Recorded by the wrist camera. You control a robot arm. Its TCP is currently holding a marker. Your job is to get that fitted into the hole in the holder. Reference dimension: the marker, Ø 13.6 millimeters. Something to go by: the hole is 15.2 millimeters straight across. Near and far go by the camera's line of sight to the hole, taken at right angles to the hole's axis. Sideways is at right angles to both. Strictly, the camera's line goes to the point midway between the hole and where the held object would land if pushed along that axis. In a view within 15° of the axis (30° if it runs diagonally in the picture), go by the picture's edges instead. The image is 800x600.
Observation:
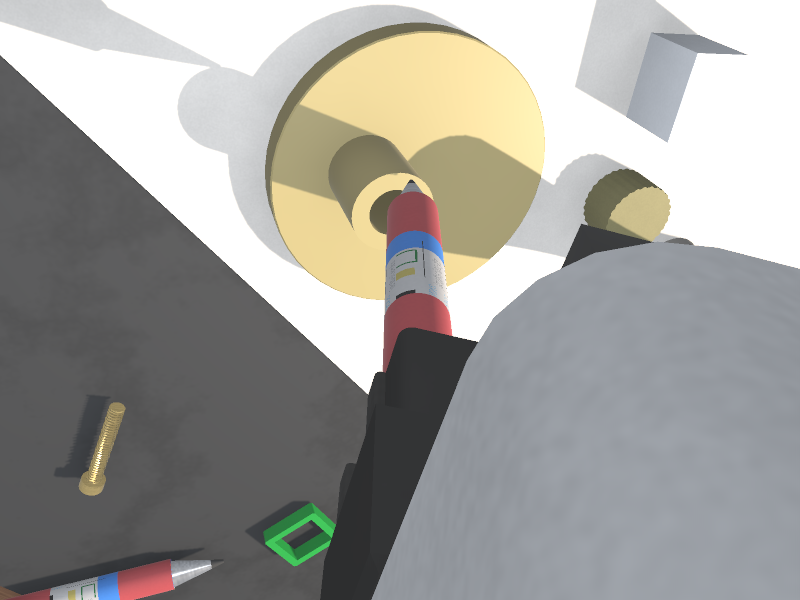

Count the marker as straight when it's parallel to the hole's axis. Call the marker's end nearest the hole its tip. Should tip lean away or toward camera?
toward

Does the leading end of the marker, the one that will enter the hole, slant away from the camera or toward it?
away

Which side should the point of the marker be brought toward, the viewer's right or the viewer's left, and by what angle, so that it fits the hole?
The viewer's left, 13°

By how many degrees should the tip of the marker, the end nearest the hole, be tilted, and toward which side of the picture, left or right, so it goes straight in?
13° to the left

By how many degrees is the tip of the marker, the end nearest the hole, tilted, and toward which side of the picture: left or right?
13° to the right

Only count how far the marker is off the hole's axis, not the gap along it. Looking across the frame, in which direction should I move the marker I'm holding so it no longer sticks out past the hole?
To the left.

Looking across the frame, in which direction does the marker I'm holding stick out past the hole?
To the right.

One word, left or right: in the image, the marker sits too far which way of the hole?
right

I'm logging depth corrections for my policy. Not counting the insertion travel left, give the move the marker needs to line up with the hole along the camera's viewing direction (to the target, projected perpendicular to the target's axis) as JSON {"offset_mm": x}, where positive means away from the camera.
{"offset_mm": 7}

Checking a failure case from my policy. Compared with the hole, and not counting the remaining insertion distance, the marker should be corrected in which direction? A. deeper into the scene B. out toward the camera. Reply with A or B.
A

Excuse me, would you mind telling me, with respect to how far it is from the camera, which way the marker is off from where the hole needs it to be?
Too near the camera
